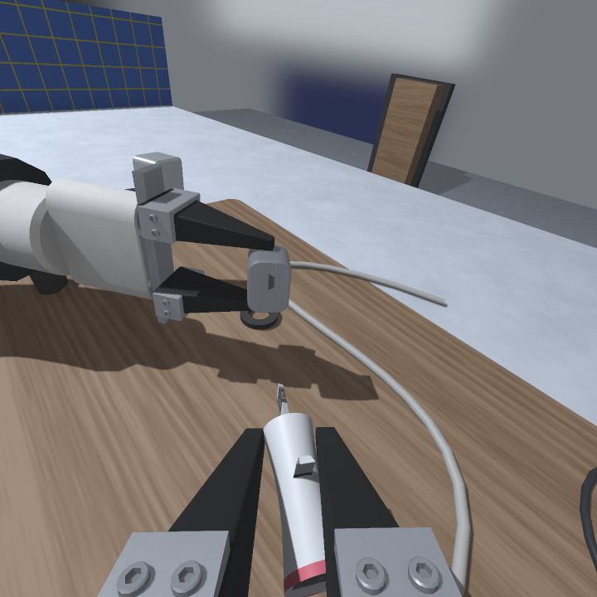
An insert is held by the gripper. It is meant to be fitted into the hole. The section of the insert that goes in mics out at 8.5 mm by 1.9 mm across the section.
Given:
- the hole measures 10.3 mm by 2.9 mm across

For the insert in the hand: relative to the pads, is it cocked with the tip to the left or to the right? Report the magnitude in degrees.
12 deg left

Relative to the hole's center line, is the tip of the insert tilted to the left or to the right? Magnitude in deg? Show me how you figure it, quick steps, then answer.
Tip at (279, 389)
50 mm back along its center line: (311, 541)
If it were straight, that would be at (292, 544)
The difference has a component of 19.2 px to the right
At about 3.79 px/mm, that's 19.2 / 3.79 = 5.1 mm
Its back end leans asin(5.1 / 50) = 6° that way, so its tip points to the left
Final answer: 6 deg left

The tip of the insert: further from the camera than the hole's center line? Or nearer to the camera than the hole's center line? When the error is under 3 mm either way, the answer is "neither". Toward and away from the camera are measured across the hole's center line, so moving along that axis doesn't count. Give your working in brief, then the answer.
Tip at (279, 389), hole at (271, 282)
Gap along the axis ≈ 65.5 mm
Pushed straight in, it lands at (272, 295)
Its miss has a component of 12.5 px further from the camera
Scale that way ≈ 1.49 px/mm
Offset = 12.5 / 1.49 = 8.4 mm
Final answer: further

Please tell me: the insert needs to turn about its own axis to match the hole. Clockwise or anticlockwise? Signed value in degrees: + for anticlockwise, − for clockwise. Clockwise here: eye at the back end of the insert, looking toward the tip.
1
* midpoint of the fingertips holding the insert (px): (290, 433)
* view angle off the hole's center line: 32 deg
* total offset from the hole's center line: 8.4 mm
